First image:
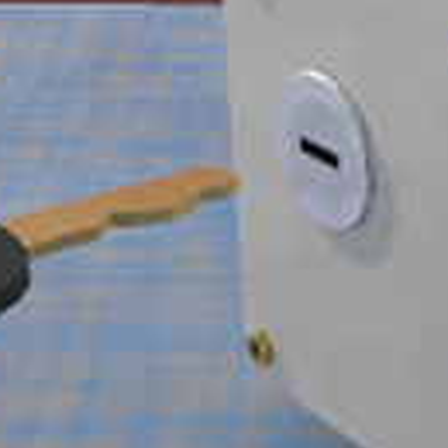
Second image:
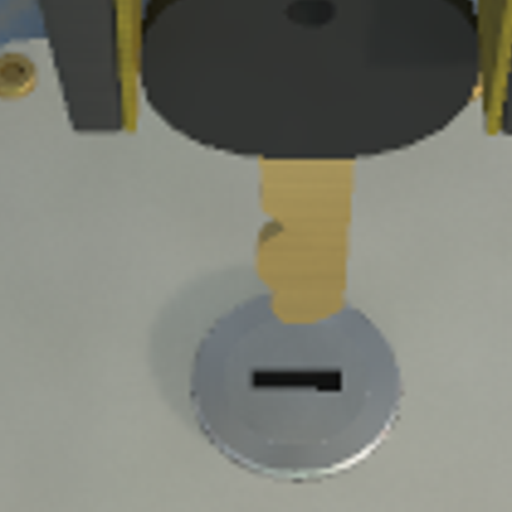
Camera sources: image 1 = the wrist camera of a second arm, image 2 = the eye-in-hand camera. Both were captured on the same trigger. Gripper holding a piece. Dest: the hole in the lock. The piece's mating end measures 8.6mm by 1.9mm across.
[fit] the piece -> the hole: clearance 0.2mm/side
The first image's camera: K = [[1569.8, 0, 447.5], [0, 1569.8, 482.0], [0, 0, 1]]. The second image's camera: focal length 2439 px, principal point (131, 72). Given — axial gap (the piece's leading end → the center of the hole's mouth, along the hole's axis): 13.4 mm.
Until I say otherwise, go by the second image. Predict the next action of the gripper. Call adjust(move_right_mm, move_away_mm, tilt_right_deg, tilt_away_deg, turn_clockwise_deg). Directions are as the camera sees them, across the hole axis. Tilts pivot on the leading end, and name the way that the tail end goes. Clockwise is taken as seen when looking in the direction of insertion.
adjust(0.2, -0.1, 0, 0, 0)
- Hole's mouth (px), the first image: (319, 153)
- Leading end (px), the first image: (234, 179)
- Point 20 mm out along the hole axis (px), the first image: (188, 190)
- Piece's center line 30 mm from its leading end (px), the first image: (15, 241)
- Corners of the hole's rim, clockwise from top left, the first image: (299, 134), (339, 155), (340, 172), (300, 151)
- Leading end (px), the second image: (297, 315)
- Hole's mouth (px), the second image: (296, 379)
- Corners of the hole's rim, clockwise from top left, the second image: (251, 369), (340, 370), (341, 390), (251, 389)
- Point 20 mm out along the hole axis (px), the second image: (301, 283)
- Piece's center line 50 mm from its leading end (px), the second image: (310, 15)
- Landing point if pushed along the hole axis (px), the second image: (294, 378)
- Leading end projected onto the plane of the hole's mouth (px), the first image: (320, 154)
